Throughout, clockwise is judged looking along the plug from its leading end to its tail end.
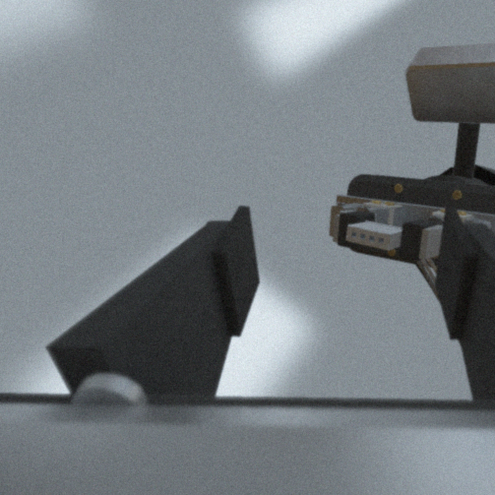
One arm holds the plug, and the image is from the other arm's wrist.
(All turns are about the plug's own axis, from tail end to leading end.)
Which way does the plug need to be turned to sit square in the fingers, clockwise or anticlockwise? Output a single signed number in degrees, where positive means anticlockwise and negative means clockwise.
2
